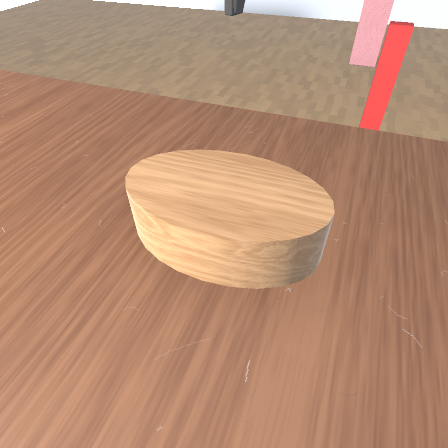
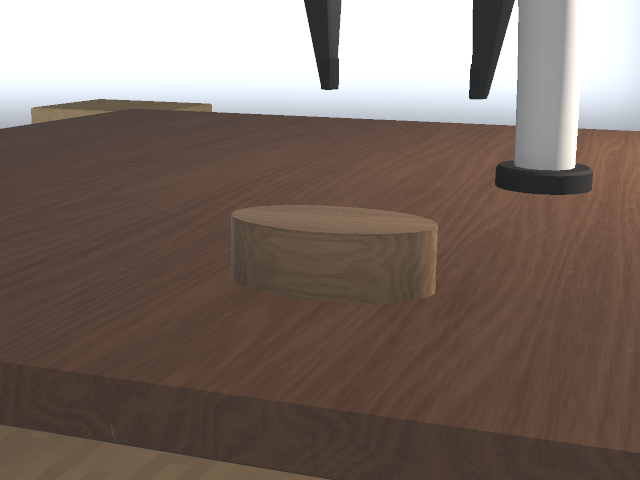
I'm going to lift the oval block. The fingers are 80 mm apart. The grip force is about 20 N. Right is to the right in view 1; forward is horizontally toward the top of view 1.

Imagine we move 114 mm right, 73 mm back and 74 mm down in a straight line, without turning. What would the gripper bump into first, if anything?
Nothing
